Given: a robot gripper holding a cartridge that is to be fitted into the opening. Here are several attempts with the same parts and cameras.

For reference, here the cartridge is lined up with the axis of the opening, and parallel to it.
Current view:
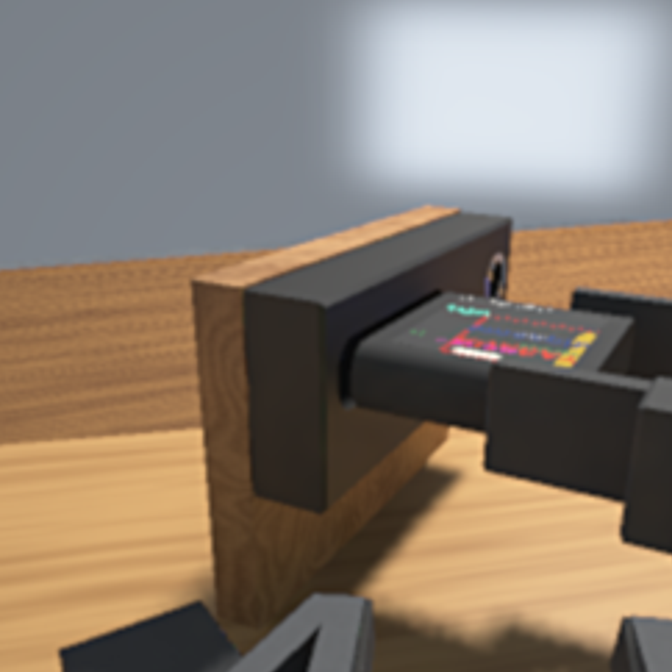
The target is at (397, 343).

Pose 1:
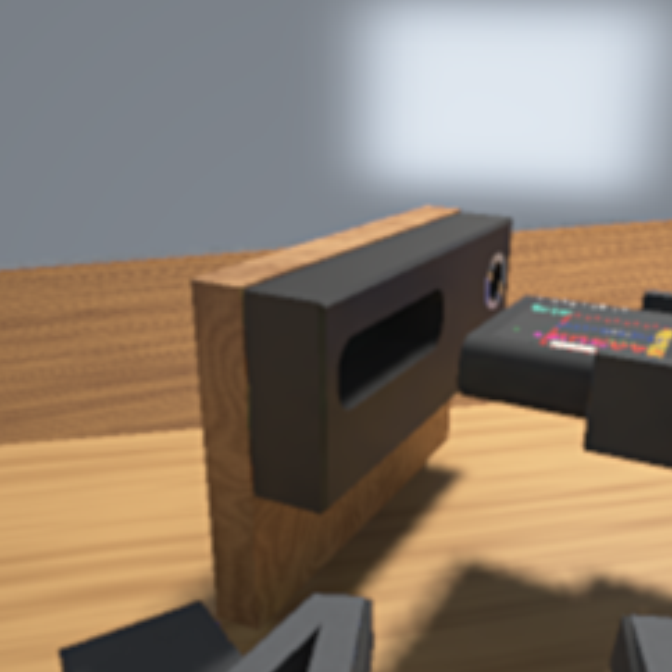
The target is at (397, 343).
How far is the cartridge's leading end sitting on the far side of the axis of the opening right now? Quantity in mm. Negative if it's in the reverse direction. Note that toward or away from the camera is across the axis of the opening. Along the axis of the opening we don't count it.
+25.1

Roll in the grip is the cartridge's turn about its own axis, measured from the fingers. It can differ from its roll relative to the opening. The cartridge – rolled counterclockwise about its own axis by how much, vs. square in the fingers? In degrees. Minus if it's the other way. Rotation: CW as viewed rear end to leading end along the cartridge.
0

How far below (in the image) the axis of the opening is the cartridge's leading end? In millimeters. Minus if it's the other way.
-4.6
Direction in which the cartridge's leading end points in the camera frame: [-0.90, -0.19, 0.38]

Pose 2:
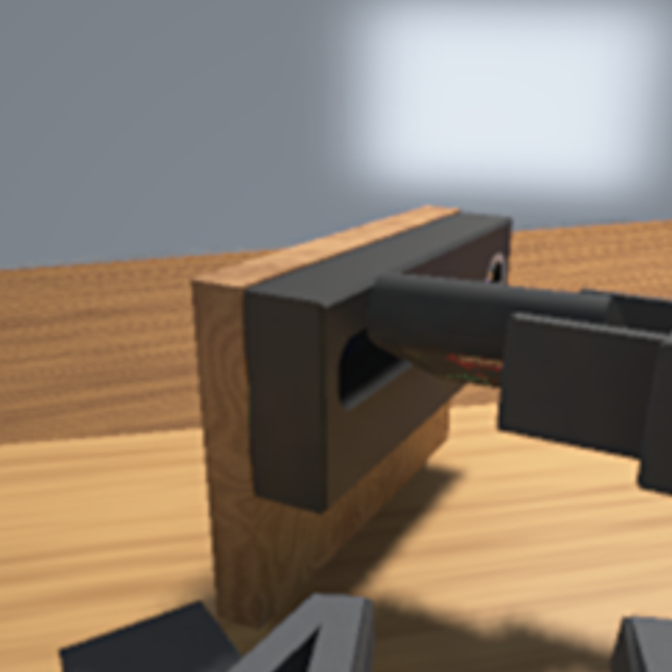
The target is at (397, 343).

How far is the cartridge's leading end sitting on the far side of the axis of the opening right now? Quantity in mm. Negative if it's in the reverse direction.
+1.5

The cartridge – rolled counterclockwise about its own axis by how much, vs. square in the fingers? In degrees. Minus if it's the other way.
-21

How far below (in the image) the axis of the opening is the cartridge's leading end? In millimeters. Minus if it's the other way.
-3.2
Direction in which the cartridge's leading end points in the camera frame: [-0.91, -0.16, 0.39]

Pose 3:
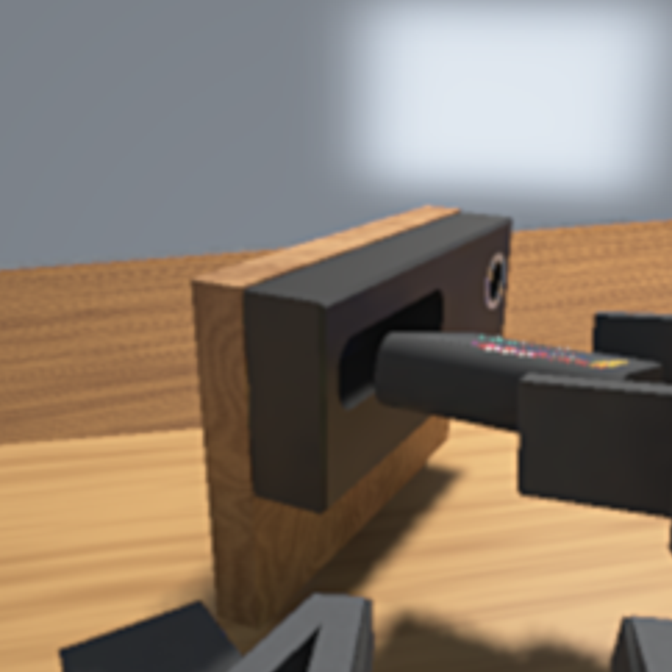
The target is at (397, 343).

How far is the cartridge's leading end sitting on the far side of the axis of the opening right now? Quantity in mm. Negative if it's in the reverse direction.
-1.6

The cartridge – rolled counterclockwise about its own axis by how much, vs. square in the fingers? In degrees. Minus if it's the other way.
-12

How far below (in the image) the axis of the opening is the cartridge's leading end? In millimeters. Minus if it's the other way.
+3.8
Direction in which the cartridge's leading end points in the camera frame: [-0.89, -0.19, 0.42]

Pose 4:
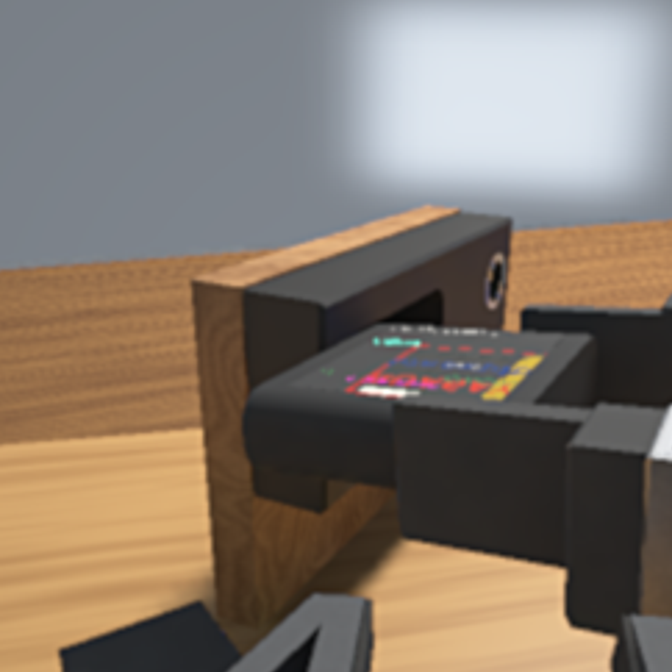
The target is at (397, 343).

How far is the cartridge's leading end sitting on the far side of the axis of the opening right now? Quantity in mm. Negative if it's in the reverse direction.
-32.5

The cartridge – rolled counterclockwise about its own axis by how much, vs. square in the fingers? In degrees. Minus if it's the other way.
0

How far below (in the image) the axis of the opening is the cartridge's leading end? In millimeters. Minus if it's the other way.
+12.4
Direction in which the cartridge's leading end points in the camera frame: [-0.90, -0.09, 0.42]

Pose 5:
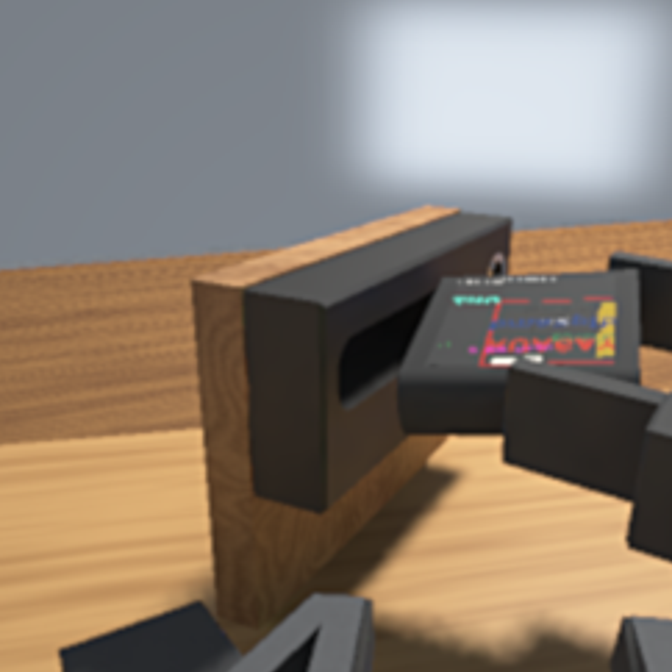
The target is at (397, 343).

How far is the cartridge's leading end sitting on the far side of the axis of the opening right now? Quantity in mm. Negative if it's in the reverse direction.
-0.6

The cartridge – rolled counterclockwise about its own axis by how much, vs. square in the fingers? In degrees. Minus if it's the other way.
+4

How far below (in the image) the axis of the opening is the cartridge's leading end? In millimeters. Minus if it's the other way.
+0.3
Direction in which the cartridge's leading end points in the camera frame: [-0.96, 0.00, 0.28]

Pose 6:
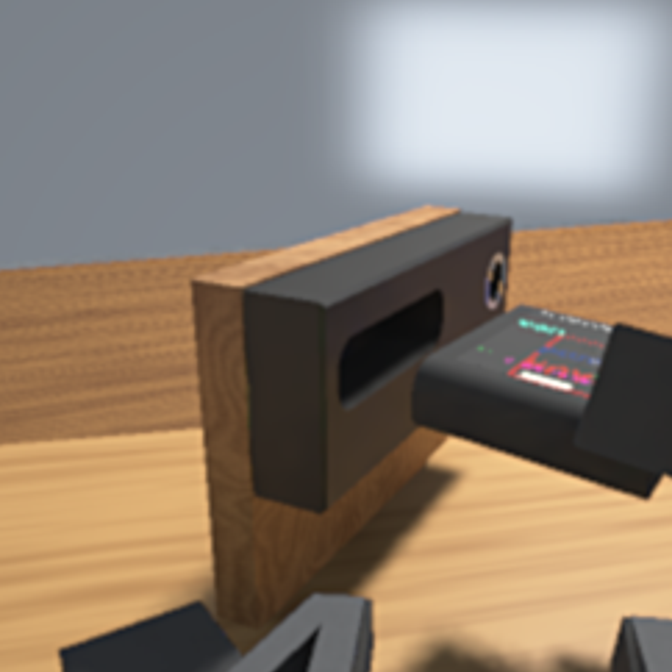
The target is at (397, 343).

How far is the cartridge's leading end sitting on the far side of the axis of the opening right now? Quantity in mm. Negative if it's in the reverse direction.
-2.5

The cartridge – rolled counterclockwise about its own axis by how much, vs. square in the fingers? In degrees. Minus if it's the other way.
+25

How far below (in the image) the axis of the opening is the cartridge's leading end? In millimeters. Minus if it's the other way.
+0.6
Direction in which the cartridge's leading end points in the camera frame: [-0.85, -0.27, 0.45]
